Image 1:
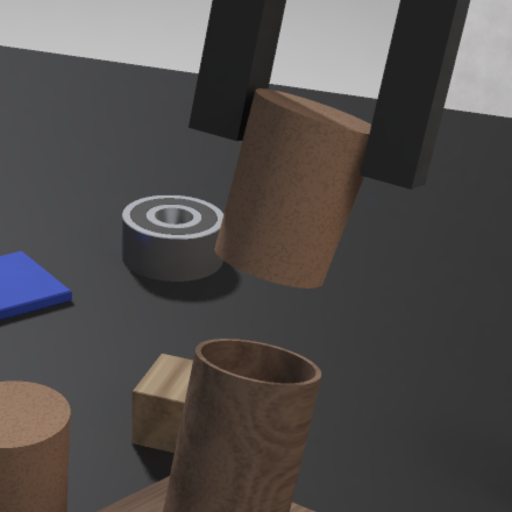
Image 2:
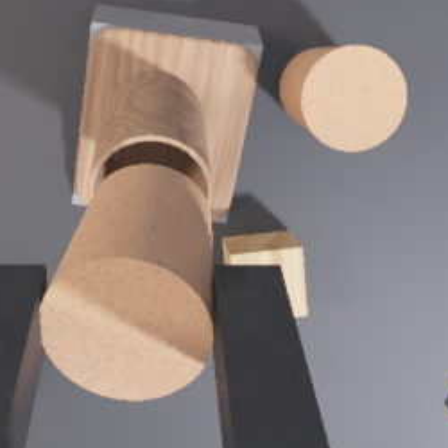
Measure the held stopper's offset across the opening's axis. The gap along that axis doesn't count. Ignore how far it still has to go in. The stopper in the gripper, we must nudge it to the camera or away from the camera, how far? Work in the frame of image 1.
Away from the camera, 7.9 mm.

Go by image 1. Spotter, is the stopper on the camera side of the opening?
Yes

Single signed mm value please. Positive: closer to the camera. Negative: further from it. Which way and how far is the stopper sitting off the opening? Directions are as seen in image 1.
7.9

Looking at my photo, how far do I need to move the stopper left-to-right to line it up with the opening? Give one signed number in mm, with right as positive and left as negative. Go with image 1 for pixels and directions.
+2.6 mm

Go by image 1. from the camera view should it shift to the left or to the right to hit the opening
to the right

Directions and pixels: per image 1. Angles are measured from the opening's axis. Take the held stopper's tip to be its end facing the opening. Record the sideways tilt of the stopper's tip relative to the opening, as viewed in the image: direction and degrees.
Left, 6°

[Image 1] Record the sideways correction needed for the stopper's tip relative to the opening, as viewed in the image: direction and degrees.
Right, 6°

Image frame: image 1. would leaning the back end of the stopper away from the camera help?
yes

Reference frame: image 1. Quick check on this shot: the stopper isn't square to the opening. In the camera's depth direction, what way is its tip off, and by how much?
Away from the camera, 2°
